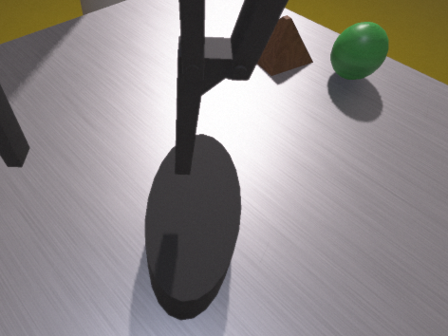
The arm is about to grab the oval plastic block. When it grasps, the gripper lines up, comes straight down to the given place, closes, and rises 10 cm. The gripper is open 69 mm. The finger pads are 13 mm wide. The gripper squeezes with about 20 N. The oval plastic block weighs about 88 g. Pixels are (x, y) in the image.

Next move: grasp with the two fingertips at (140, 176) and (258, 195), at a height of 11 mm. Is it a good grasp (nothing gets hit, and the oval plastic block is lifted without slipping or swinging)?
Yes
